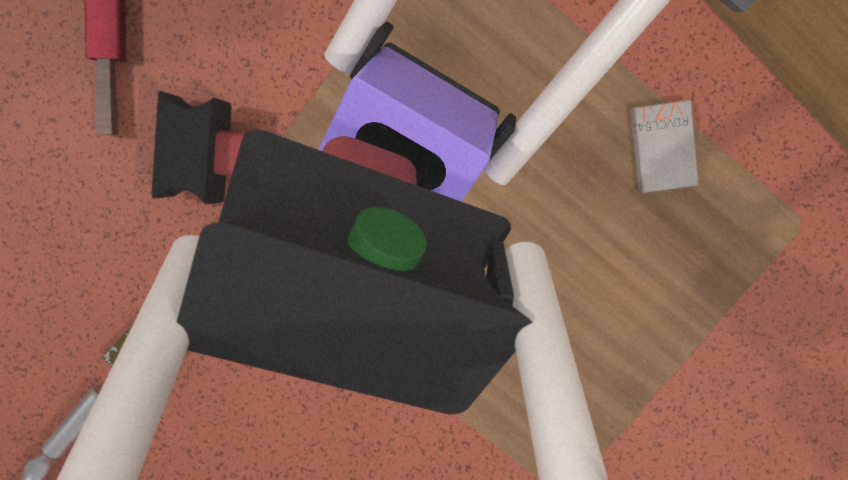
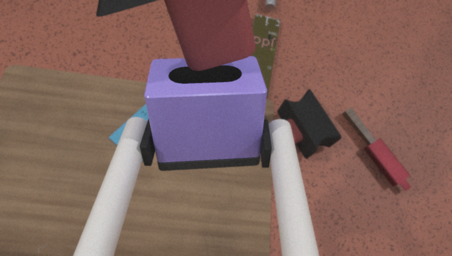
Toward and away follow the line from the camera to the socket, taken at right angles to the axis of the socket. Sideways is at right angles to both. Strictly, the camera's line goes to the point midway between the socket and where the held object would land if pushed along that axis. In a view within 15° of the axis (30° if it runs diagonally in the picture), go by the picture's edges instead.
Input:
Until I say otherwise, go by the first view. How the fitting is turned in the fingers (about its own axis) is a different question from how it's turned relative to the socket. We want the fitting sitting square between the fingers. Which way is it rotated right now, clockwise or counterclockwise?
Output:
Right now it's rotated clockwise, by 22°.
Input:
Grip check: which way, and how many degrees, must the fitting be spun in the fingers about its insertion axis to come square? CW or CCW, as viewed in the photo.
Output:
CCW 22°
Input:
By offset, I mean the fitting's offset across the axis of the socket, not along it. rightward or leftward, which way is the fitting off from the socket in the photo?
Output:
leftward
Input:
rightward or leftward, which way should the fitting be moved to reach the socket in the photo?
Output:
rightward
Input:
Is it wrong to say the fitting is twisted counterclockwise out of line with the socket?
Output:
No
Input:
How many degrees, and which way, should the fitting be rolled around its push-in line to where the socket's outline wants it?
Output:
4° clockwise.
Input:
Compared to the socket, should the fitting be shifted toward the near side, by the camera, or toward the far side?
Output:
Toward the near side, 3 mm.
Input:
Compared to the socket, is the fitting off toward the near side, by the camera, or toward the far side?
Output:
Toward the far side, 3 mm.
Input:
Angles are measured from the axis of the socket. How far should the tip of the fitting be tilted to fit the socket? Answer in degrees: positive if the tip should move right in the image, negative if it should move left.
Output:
+13°
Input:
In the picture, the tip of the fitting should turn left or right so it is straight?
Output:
right
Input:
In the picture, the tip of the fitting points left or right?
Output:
left
